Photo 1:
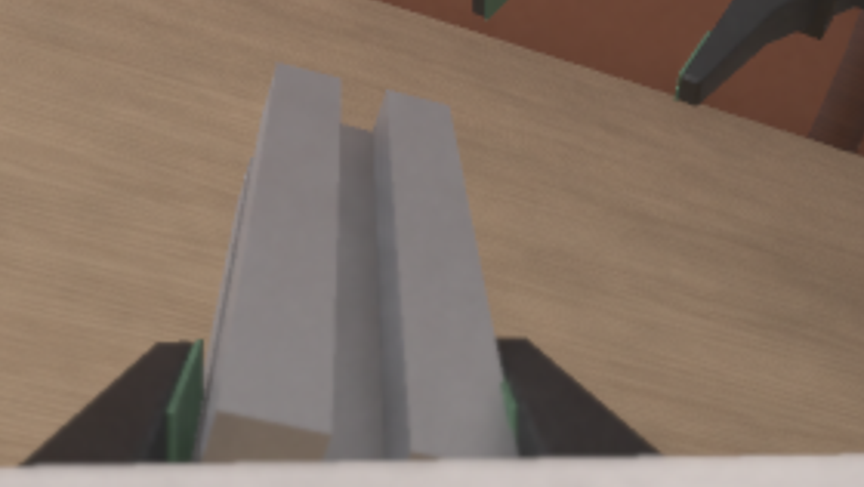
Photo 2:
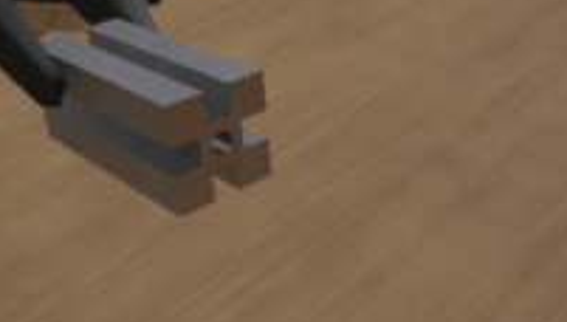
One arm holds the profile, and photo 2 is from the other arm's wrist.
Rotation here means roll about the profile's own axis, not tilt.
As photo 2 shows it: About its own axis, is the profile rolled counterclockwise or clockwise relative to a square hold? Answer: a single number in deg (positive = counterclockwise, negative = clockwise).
16
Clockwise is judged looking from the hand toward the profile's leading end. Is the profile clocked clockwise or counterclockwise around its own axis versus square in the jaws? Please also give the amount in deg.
clockwise, 16°
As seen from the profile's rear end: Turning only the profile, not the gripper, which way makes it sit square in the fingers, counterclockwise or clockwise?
counterclockwise
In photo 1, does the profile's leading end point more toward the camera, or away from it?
away
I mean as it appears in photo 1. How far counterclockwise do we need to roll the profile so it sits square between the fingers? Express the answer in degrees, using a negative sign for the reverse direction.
16
